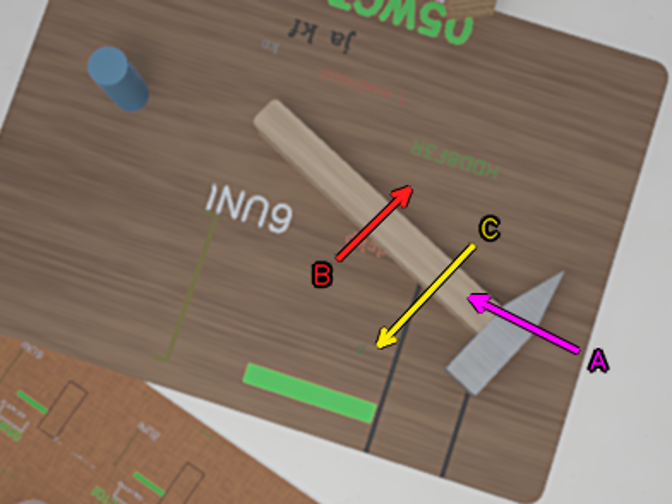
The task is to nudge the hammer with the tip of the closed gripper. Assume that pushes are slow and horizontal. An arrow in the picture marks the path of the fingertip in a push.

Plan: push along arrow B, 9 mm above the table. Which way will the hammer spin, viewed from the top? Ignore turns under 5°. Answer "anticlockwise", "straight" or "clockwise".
clockwise
